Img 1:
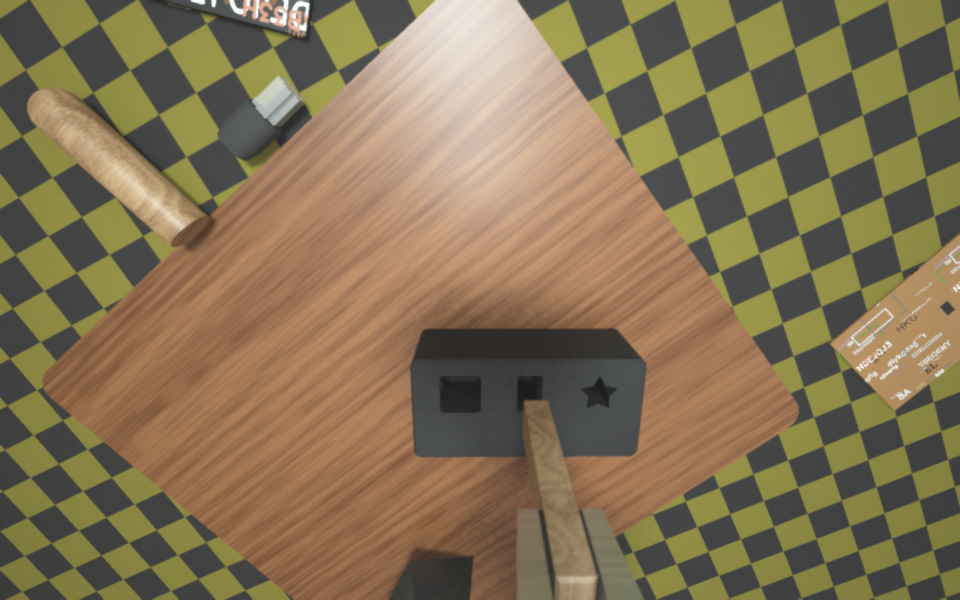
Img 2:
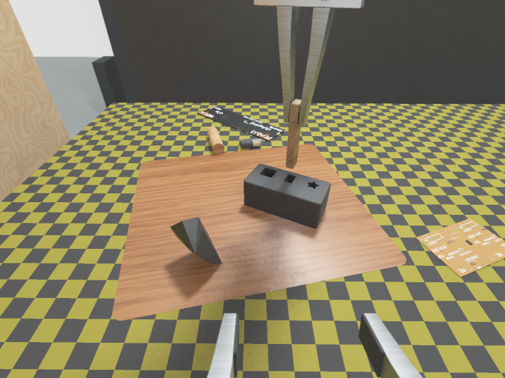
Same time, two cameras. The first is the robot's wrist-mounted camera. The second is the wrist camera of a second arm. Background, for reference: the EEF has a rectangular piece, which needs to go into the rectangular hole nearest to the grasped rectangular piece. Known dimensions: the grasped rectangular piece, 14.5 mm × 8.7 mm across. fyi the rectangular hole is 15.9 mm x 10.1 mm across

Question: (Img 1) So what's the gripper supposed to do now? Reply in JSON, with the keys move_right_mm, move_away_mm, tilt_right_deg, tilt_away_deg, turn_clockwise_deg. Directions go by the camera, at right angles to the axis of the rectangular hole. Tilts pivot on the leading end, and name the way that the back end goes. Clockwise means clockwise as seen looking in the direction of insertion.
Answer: {"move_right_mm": 0.0, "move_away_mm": 0.4, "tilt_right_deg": 1, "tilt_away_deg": -1, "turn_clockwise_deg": 0}
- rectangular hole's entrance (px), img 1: (529, 394)
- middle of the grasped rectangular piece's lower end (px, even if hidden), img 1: (534, 416)
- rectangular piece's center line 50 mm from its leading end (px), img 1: (556, 517)
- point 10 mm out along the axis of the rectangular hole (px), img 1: (532, 406)
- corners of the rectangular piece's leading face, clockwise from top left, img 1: (526, 401), (544, 401), (543, 431), (525, 431)
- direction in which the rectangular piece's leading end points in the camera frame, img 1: [0.00, -0.29, 0.96]
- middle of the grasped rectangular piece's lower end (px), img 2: (291, 165)
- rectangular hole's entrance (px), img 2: (289, 178)
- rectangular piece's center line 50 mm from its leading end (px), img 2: (294, 125)
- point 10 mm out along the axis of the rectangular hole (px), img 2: (290, 171)
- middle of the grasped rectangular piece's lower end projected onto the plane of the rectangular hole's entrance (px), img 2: (289, 178)
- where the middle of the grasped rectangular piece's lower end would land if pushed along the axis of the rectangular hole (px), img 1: (529, 393)
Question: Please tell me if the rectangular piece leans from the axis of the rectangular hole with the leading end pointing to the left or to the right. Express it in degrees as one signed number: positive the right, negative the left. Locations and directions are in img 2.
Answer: 1
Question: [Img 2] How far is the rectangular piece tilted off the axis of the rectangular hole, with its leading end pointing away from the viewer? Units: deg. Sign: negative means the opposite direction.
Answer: 1
